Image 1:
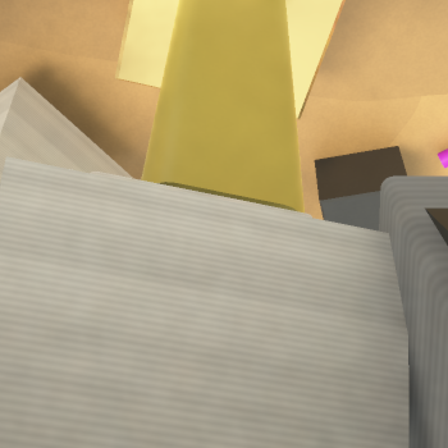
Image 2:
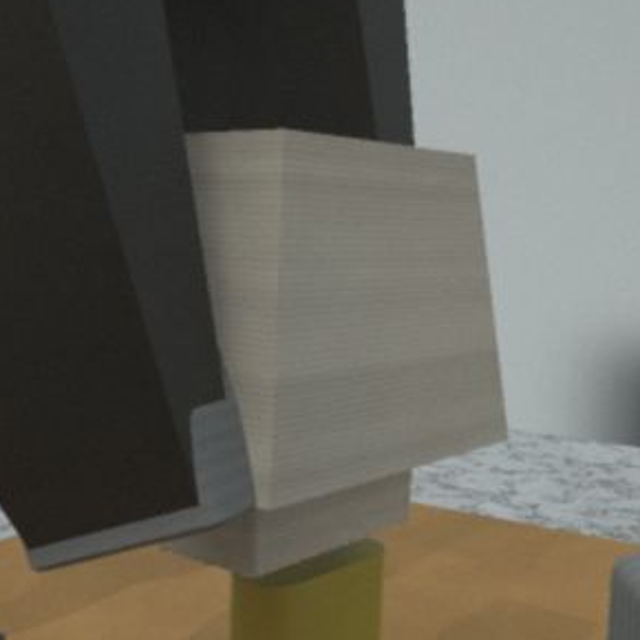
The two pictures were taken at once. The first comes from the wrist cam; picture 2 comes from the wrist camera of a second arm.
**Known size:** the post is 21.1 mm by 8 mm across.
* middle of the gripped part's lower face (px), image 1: (193, 231)
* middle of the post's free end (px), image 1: (222, 217)
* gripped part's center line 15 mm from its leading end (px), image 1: (180, 341)
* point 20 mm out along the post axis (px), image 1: (214, 364)
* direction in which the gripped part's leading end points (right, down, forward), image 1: [0.00, -0.53, 0.85]
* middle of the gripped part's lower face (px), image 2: (290, 534)
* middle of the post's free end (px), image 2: (311, 559)
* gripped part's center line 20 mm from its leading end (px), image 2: (295, 341)
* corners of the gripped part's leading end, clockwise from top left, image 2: (154, 549), (319, 499), (412, 521), (253, 580)
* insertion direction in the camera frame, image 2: [-0.04, 0.99, 0.17]
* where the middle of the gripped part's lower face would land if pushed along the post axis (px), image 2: (289, 565)
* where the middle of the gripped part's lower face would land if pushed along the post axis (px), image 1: (195, 211)
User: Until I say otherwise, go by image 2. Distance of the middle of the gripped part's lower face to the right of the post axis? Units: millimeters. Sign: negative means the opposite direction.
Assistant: -2.3
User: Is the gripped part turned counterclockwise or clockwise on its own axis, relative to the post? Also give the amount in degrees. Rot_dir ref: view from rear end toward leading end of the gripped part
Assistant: 0°
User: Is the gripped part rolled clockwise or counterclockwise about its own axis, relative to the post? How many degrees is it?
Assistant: 0°
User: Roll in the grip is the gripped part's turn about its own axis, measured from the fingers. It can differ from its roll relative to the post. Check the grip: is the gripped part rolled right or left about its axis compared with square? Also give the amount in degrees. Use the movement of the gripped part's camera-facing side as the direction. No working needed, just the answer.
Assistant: 15° left
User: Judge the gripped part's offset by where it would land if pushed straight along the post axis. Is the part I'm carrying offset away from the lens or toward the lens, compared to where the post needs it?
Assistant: It's offset toward the lens.
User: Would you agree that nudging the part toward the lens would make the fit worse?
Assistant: Yes
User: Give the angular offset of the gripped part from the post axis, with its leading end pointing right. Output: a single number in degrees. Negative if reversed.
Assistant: 1
